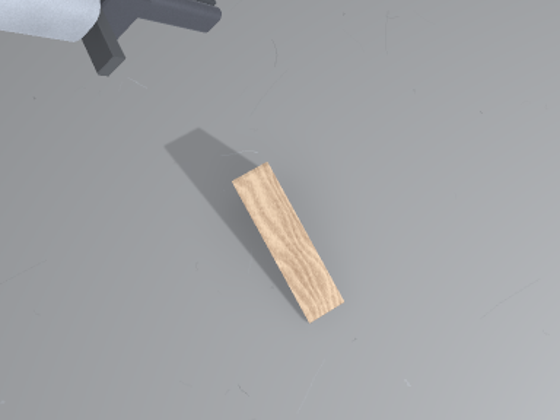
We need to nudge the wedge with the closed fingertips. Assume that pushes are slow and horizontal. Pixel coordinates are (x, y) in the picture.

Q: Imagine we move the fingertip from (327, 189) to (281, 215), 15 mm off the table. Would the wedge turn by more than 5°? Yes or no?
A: Yes
